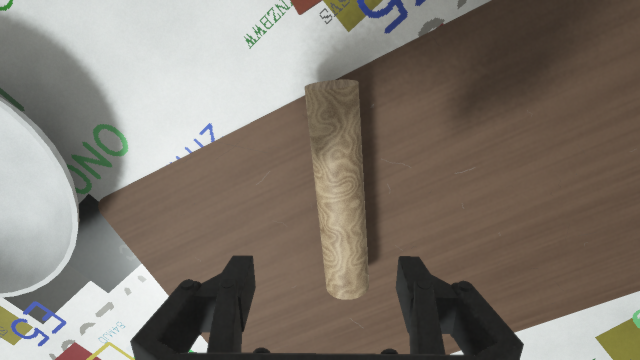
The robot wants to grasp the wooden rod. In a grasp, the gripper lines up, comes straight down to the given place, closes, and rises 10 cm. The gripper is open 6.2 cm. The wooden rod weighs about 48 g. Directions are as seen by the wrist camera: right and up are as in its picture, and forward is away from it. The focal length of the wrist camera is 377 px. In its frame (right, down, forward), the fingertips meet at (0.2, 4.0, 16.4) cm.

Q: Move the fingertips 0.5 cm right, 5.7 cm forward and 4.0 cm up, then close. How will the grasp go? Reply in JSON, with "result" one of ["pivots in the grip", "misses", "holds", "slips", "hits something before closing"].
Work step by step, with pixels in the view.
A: Open fingertips: (280, 180) and (385, 180)
Their height above the table: 1.0 cm
Way in: clear.
The fingers overlap it by 1.8 cm from their tips.
Width at the pads: 2.9 cm
Once gripped, the pads press on it about 5° from head-on.
Weight: about 48 g
Center of mass: (340, 196), 0.9 cm horizontally from the middle of where it's gripped
The pads can hold that.
Answer: {"result": "holds"}

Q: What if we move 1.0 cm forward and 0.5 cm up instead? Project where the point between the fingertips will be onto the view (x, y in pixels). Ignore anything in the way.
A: (325, 257)
